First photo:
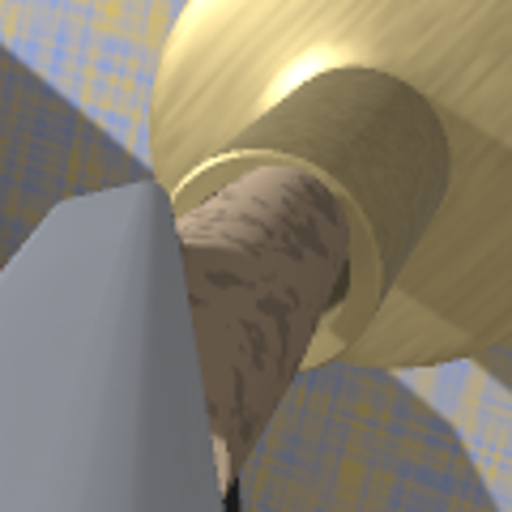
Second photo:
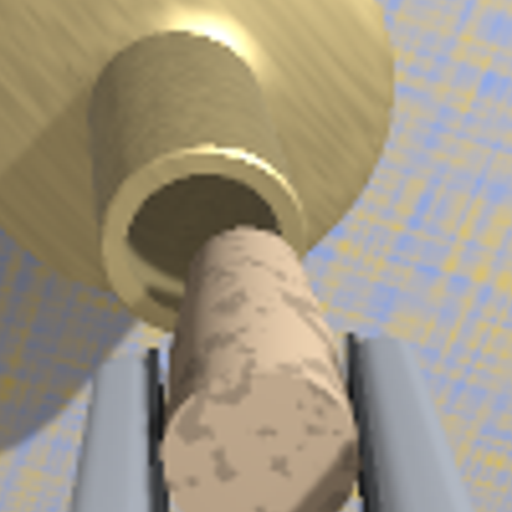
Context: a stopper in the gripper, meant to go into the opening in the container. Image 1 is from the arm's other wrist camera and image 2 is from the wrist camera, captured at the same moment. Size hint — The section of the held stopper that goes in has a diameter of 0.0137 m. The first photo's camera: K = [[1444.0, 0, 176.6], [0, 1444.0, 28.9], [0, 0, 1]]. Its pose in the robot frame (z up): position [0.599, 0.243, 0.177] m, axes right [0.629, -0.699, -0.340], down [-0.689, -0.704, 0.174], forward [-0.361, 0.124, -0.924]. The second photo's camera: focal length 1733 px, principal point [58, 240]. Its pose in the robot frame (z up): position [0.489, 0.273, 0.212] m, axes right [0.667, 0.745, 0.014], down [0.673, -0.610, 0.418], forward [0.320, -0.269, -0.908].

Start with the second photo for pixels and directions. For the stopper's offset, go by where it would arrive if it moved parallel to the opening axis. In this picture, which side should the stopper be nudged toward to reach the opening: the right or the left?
It should be nudged toward the left.

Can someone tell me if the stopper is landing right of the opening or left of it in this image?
It's landing right of it.
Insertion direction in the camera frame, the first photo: [0.34, -0.17, 0.92]
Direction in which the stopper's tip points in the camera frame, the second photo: [0.07, -0.37, 0.93]
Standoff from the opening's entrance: 2 mm
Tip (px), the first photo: [284, 228]
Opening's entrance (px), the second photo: [203, 245]
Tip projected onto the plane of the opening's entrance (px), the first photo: [291, 220]
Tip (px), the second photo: [245, 282]
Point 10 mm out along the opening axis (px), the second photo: [213, 294]

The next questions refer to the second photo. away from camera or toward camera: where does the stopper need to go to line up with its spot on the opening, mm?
toward camera, 4 mm

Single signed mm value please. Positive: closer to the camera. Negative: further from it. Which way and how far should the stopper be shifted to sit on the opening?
4
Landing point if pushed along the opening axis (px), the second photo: [243, 272]

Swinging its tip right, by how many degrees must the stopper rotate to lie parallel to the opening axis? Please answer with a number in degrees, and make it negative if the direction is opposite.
-4
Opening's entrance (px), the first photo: [264, 265]
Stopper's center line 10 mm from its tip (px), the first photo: [242, 280]

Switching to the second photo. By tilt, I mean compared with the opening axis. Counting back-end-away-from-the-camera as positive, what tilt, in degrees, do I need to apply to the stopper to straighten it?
4 degrees

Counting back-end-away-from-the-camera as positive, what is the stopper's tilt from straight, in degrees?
-4 degrees
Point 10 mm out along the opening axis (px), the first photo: [226, 308]
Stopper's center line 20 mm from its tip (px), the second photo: [254, 381]
